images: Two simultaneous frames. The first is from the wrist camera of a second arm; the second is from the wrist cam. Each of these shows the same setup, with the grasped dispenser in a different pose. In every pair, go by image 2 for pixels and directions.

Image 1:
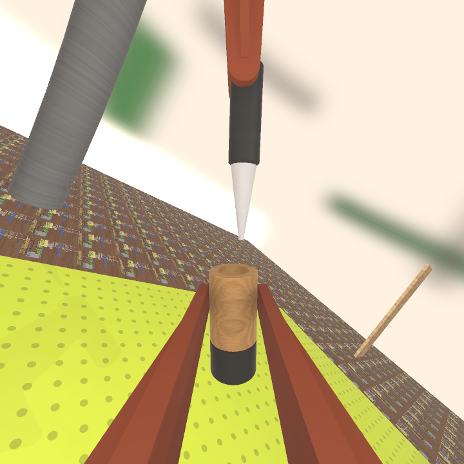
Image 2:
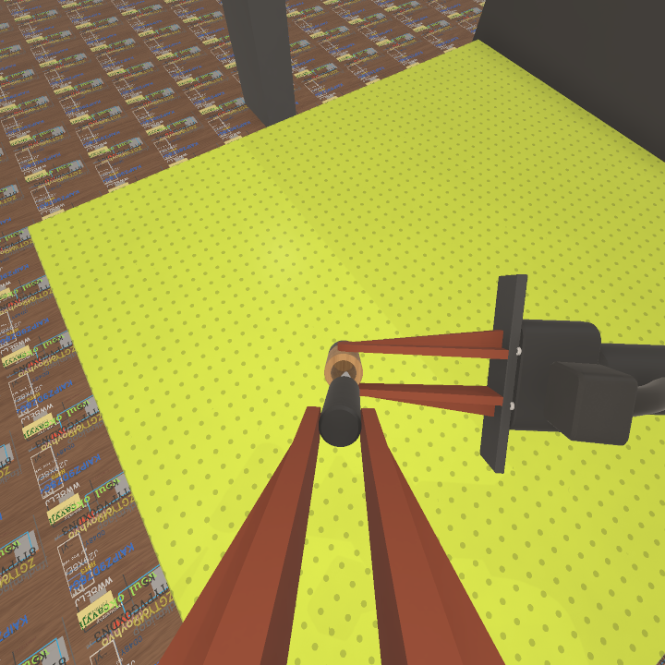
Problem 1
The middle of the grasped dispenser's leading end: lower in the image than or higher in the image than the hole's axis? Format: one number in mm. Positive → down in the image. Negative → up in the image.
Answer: -3.6
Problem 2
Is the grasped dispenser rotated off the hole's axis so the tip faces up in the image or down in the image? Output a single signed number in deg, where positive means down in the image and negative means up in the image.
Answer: 2
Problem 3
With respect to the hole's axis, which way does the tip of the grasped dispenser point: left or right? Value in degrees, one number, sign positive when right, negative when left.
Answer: 2
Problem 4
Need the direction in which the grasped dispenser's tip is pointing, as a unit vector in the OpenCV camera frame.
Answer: [0.06, -0.12, 0.99]

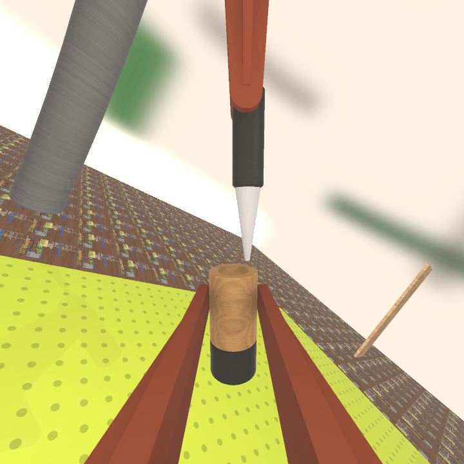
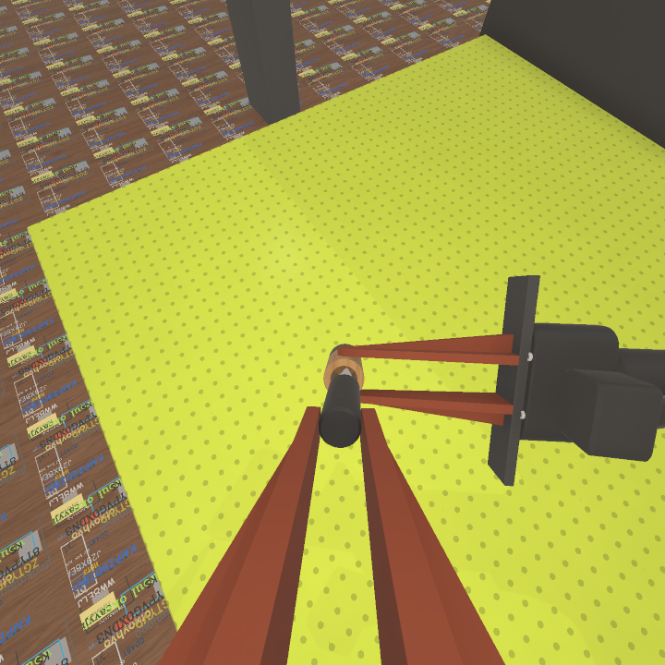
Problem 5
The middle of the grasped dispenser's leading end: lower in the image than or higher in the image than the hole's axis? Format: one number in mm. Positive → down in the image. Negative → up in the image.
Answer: -6.6
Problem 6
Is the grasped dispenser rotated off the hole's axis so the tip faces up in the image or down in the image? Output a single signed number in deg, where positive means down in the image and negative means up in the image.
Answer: 0
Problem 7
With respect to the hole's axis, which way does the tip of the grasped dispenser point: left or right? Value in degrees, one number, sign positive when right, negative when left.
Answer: 1
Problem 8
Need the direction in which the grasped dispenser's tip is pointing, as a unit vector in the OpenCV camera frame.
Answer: [0.07, -0.15, 0.99]

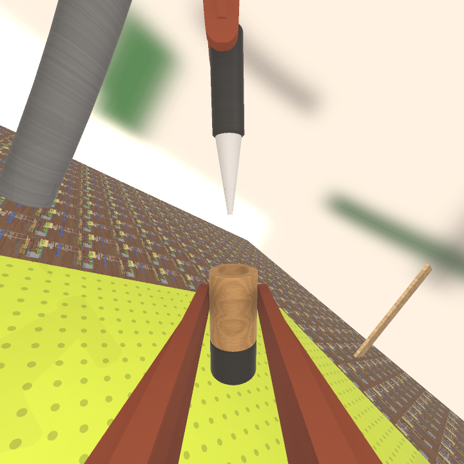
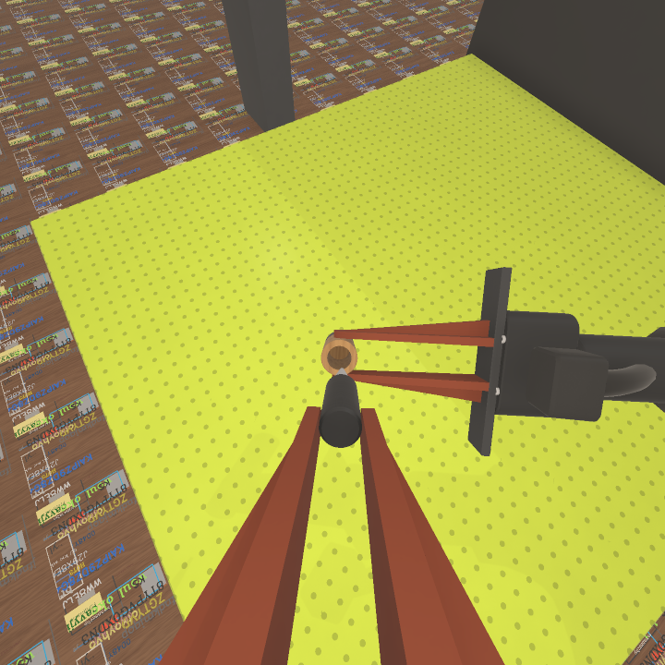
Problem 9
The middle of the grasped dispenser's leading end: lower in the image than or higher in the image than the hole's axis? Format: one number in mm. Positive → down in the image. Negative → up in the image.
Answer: 1.5
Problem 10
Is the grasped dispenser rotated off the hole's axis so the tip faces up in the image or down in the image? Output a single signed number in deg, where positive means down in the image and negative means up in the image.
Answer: -1
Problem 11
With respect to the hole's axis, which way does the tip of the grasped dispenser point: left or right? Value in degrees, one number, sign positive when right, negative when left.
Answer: 1
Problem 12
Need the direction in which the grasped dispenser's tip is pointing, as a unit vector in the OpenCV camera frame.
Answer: [0.03, -0.15, 0.99]

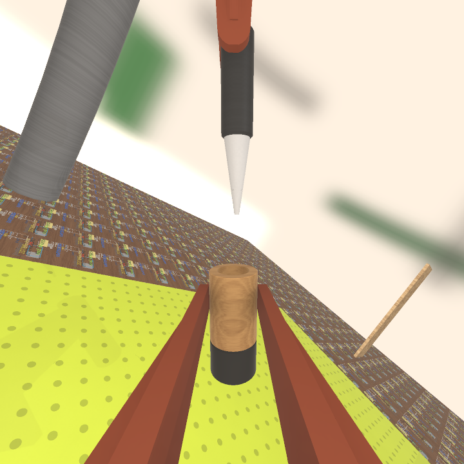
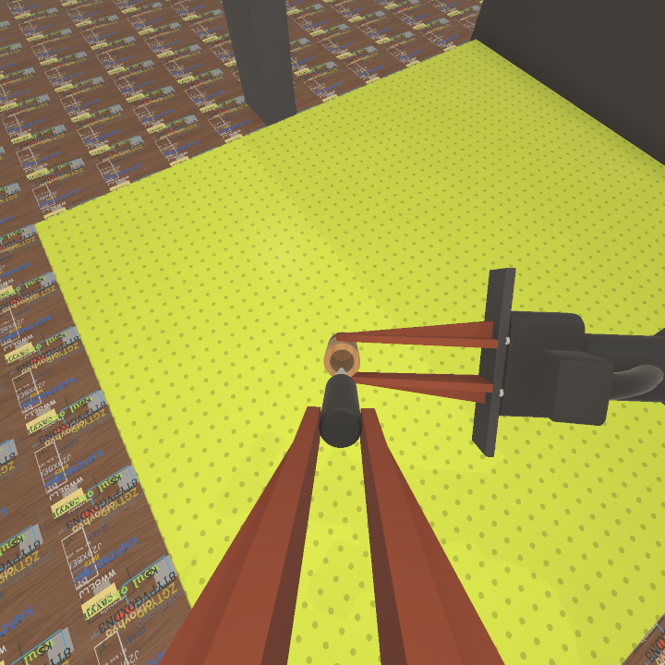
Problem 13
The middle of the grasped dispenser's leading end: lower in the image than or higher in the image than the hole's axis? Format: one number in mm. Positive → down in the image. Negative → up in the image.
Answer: -1.6
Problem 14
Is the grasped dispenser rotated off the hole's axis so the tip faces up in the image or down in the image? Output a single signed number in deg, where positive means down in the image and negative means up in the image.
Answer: 0
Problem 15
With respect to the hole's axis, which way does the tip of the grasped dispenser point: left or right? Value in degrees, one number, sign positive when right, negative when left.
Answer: 0
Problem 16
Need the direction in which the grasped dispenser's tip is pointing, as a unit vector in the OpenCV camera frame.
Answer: [0.03, -0.15, 0.99]

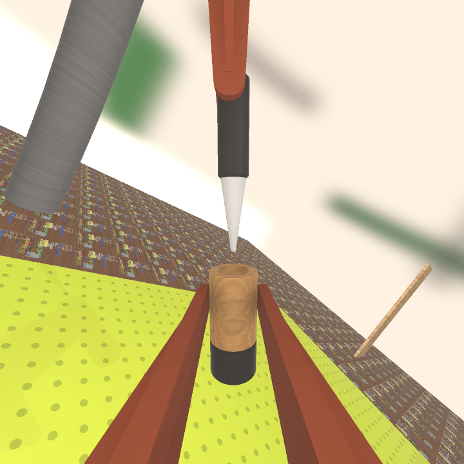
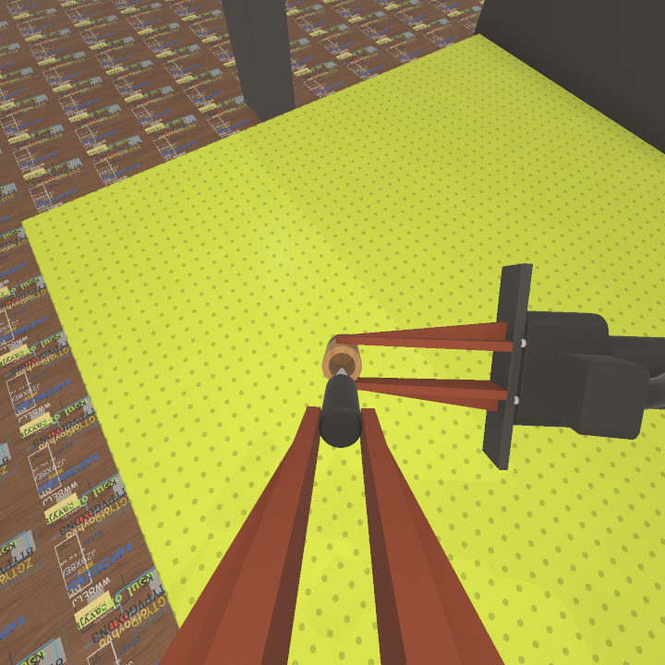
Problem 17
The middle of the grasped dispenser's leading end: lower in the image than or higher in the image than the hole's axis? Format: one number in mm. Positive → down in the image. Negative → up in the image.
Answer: 0.0
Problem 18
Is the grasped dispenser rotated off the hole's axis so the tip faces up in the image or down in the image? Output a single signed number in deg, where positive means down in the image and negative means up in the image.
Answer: 0
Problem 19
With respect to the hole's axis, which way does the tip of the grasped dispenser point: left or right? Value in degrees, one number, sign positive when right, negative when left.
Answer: 0
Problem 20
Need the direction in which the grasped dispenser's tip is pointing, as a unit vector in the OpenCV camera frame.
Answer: [0.03, -0.15, 0.99]

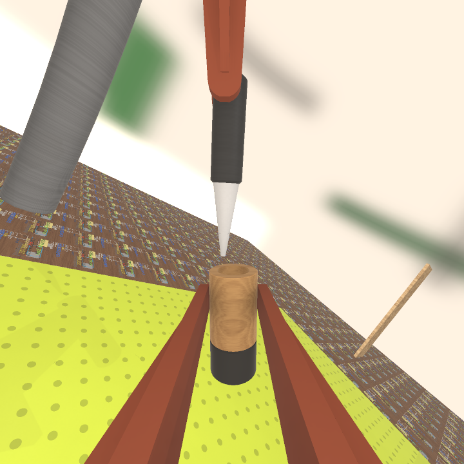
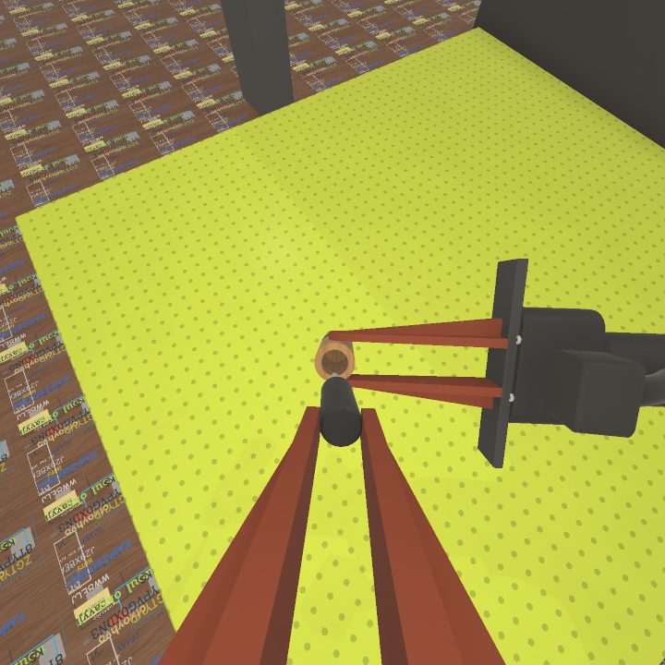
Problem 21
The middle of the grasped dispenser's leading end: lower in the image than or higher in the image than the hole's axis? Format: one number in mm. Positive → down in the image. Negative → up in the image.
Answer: 4.9
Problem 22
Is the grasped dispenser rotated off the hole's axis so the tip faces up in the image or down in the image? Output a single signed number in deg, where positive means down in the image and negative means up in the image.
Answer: 3
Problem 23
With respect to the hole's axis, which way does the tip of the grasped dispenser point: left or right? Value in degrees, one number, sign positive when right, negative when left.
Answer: -4
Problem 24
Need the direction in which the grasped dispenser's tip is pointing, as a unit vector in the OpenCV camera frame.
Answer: [-0.03, -0.11, 0.99]
